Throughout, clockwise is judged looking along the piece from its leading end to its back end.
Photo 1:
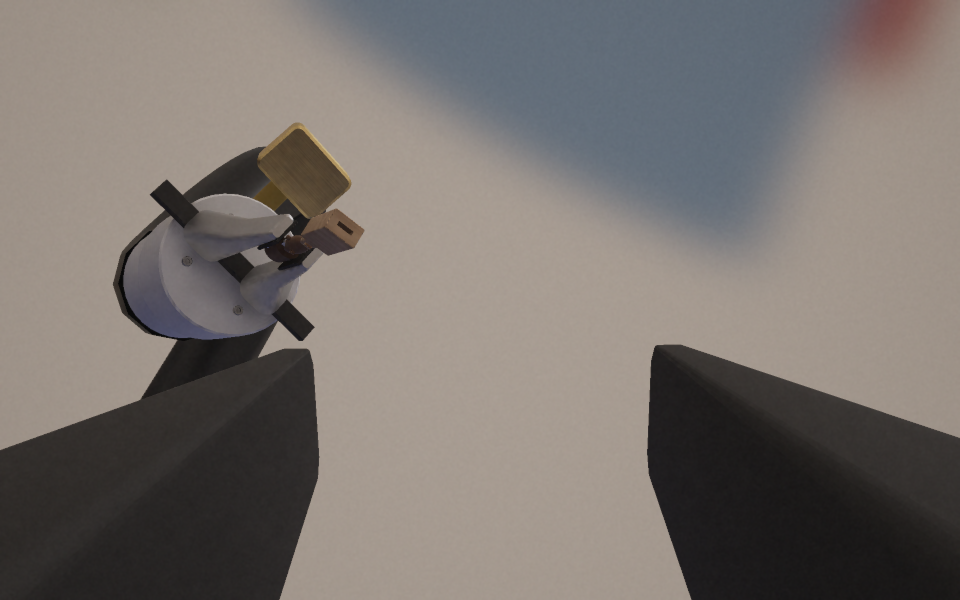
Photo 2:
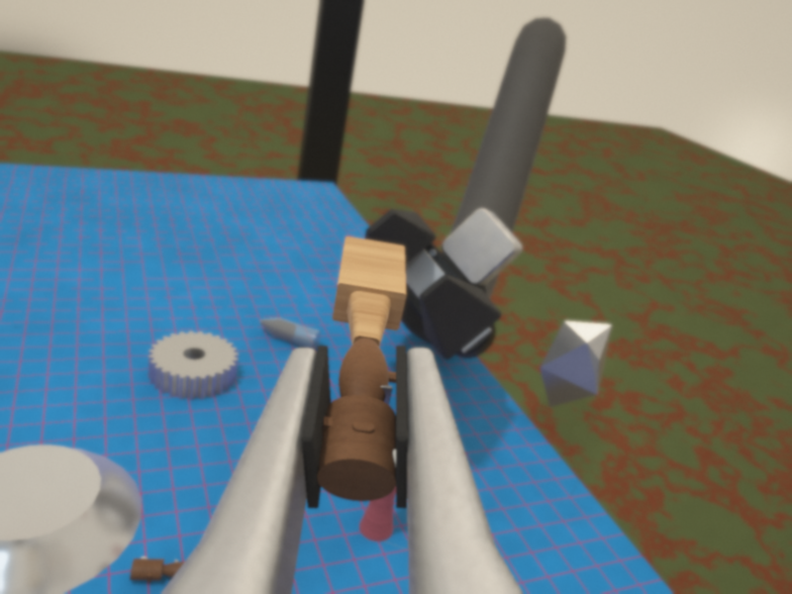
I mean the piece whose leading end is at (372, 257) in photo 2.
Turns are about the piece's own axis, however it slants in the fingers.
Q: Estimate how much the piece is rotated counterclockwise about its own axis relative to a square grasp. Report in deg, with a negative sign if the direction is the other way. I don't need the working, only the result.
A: 11
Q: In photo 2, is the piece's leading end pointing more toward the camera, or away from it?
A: away
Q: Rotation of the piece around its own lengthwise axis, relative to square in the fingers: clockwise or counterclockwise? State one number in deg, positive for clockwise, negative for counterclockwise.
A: -11
